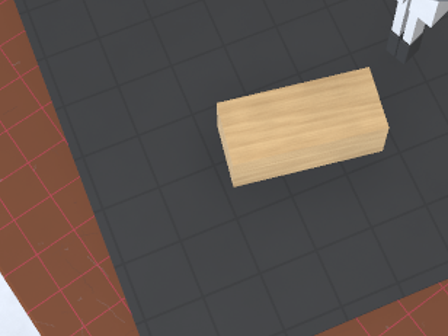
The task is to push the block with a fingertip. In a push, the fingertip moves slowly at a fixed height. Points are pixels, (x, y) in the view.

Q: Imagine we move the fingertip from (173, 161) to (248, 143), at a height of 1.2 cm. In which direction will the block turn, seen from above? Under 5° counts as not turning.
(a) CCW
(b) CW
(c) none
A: c
